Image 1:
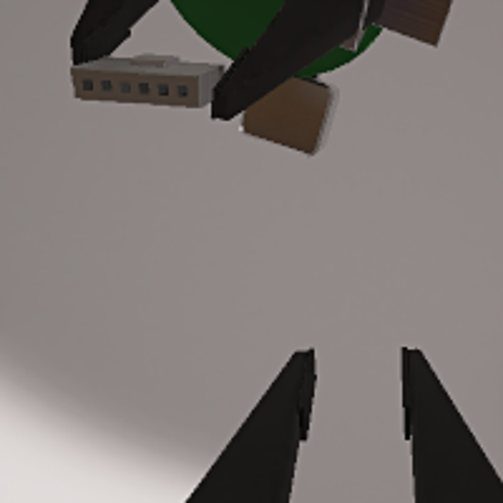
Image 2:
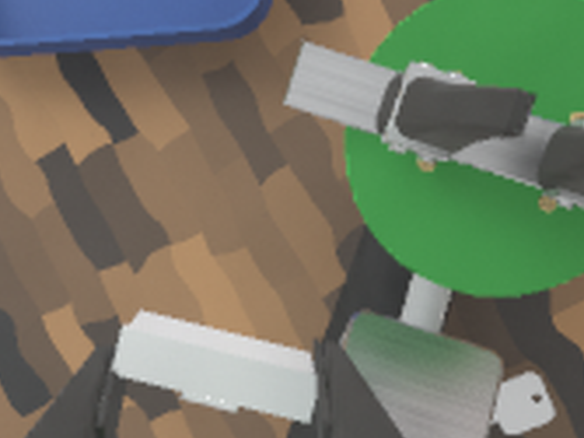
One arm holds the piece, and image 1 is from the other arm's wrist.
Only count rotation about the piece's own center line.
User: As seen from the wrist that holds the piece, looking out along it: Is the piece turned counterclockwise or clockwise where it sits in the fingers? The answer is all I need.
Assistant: clockwise
